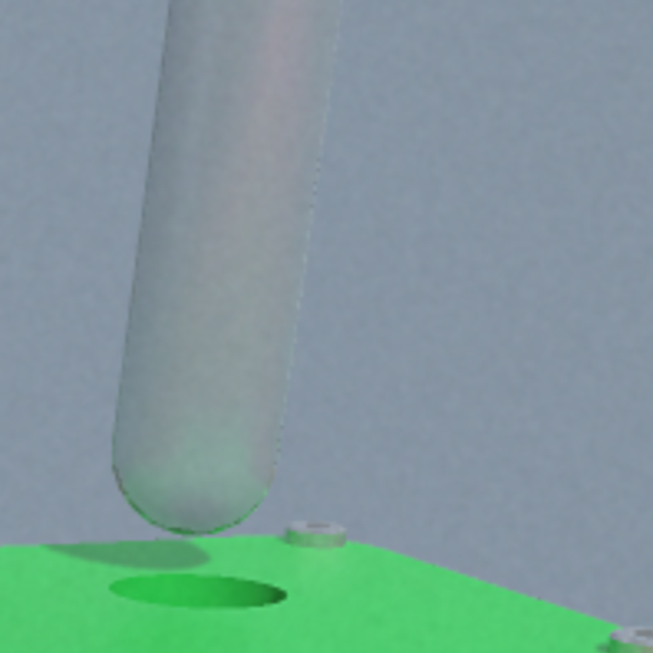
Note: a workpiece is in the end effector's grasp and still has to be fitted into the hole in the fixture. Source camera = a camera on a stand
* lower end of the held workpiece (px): (183, 531)
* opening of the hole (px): (197, 590)
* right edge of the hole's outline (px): (287, 595)
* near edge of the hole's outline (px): (197, 608)
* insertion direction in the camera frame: [-0.02, 0.99, 0.11]
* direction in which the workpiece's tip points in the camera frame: [-0.11, 0.98, 0.17]
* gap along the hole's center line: 4 mm
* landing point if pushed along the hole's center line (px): (181, 575)
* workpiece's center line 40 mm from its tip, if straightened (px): (197, 118)
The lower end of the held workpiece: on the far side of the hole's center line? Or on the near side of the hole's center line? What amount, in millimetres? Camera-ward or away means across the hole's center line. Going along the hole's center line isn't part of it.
far side, 7 mm
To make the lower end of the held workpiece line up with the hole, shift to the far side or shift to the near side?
near side
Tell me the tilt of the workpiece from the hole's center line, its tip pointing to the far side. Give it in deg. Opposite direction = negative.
3
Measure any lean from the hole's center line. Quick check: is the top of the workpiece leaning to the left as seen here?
No.
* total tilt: 6°
